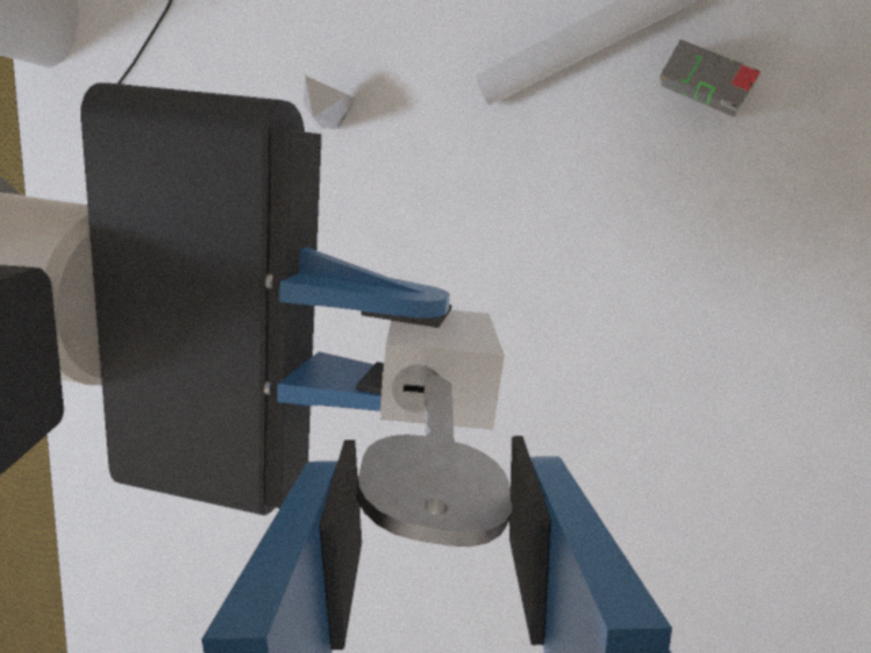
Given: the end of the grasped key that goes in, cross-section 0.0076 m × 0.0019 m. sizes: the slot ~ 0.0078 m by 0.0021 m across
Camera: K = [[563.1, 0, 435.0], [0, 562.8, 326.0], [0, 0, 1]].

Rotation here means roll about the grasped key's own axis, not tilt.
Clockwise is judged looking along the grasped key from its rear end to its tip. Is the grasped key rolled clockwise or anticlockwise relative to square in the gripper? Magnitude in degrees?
12.0° clockwise
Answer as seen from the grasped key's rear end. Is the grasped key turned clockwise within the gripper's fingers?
yes
